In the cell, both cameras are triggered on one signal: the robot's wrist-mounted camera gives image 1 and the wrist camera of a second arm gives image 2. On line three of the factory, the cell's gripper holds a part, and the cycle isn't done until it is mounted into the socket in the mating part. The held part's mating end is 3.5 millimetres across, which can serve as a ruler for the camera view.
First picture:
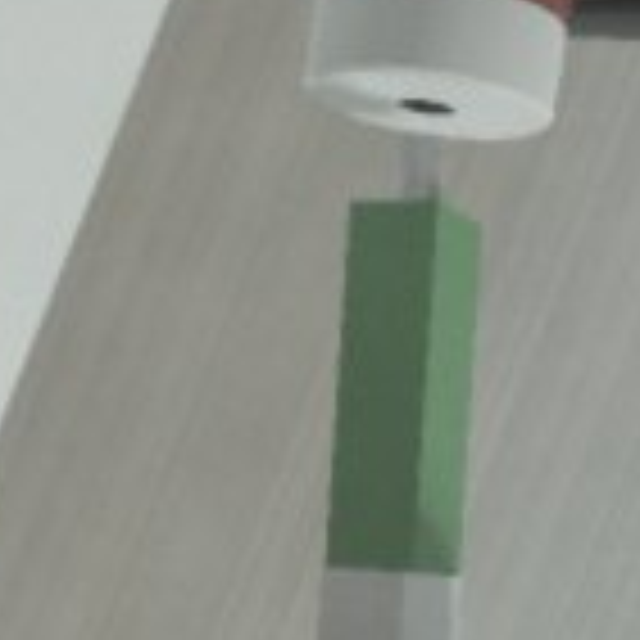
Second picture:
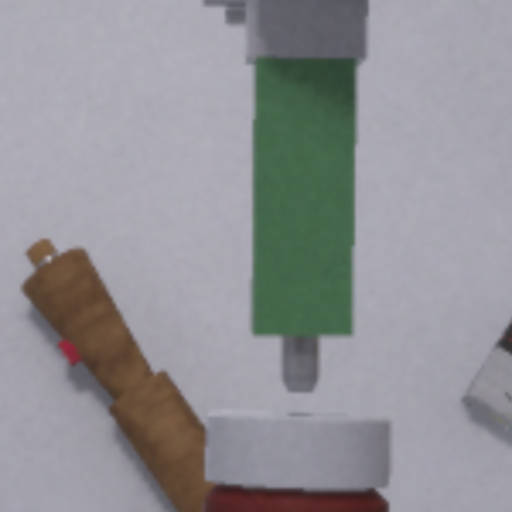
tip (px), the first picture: (422,136)
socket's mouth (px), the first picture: (426,107)
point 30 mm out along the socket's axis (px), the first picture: (357,530)
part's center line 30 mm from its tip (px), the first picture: (393,564)
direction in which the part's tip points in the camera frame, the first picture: [0.07, -1.00, 0.03]
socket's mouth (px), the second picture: (299,413)
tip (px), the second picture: (299,391)
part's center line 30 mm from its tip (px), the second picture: (304,68)
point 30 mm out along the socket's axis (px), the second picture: (309,95)
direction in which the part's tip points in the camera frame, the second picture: [-0.01, 1.00, 0.09]
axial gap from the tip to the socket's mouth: 2 mm
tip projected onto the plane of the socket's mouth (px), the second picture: (299,413)
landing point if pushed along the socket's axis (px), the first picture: (427,107)

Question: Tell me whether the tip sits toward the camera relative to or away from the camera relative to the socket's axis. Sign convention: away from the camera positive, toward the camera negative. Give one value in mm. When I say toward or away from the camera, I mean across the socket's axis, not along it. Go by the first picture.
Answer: 0

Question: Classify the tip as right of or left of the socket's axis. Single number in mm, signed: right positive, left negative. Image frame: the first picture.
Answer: 0

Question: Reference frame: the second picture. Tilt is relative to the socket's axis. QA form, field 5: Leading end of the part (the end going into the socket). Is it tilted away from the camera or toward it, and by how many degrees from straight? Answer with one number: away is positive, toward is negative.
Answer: 5°
